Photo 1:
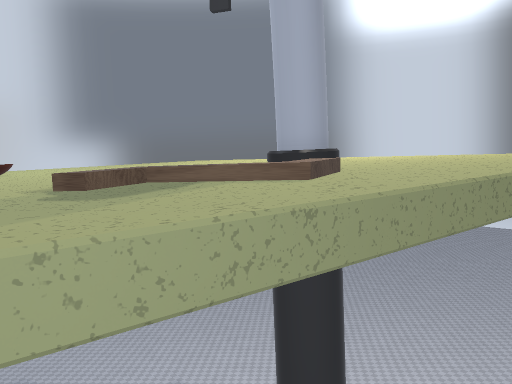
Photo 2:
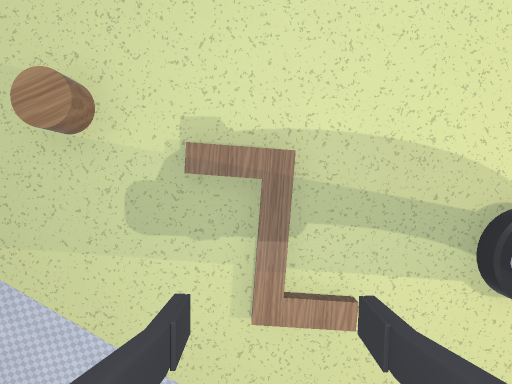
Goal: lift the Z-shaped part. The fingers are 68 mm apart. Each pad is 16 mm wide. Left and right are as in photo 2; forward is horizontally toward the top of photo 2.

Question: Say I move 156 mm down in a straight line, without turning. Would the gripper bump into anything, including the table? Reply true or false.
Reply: true
